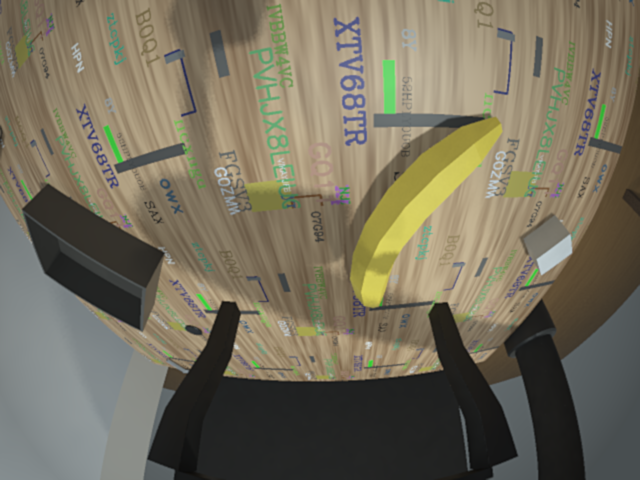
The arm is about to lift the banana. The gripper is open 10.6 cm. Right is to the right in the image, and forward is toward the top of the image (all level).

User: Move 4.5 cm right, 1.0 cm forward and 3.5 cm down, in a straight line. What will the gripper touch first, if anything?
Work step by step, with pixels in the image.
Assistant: Path of the gripper's tip: (336, 311) to (410, 252)
Height above the table: 5.1 cm to 1.6 cm
Nothing is in the way.
Answer: Nothing

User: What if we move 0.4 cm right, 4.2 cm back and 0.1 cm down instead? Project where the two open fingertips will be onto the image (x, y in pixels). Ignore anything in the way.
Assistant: (259, 340) and (415, 340)

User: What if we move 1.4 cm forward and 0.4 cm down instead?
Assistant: (233, 287) and (437, 288)

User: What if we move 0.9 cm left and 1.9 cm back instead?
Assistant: (232, 323) and (407, 326)

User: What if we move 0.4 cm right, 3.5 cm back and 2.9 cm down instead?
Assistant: (264, 300) and (411, 301)

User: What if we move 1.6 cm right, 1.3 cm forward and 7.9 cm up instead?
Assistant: (236, 463) and (505, 440)

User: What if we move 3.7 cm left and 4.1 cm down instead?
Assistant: (201, 252) and (359, 255)

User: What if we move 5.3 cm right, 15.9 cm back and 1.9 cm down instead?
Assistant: (328, 372) and (422, 367)
